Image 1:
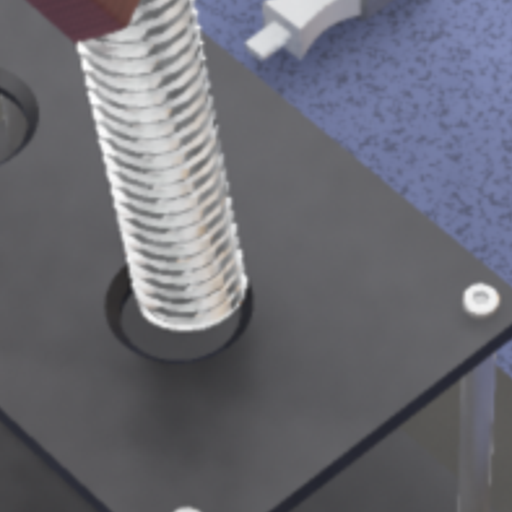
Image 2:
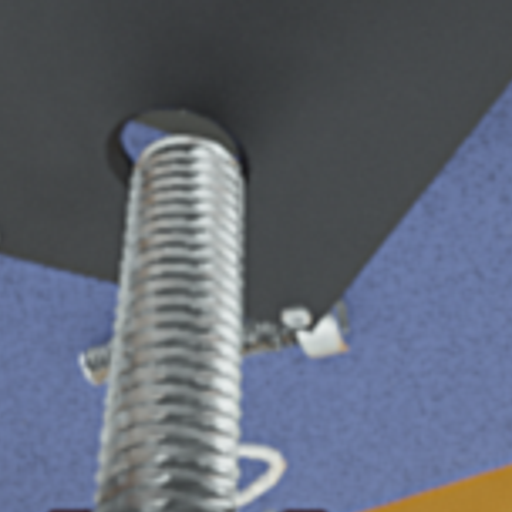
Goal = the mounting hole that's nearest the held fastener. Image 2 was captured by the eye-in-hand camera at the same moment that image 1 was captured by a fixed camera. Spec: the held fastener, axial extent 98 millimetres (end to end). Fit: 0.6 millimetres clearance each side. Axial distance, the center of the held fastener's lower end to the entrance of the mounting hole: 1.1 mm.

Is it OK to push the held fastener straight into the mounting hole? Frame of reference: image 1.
No. Tilt the held fastener's back end 4° right and 6° towards the camera, pivoting on its tip. Move the held fastener 1.9 mm left and 0.6 mm towards the camera. Then slide it straight in.
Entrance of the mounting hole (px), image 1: (179, 303)
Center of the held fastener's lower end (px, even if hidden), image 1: (192, 294)
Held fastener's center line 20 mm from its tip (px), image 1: (171, 193)
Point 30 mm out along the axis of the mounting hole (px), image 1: (165, 165)
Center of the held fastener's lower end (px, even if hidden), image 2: (189, 175)
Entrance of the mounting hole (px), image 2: (179, 163)
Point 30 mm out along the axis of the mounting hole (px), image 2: (158, 327)
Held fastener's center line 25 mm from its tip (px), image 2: (181, 296)
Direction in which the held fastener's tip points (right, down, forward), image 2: [-0.12, -0.81, 0.58]
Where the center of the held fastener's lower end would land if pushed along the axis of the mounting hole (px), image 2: (190, 169)
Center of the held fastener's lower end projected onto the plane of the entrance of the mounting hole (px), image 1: (192, 298)

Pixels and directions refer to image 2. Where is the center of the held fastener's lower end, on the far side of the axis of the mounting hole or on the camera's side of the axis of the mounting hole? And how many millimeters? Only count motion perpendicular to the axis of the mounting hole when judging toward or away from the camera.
1.0 mm to the far side

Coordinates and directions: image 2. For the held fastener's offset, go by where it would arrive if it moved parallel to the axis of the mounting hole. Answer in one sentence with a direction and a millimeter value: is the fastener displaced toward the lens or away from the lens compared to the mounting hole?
It is displaced 1.0 mm away from the lens.
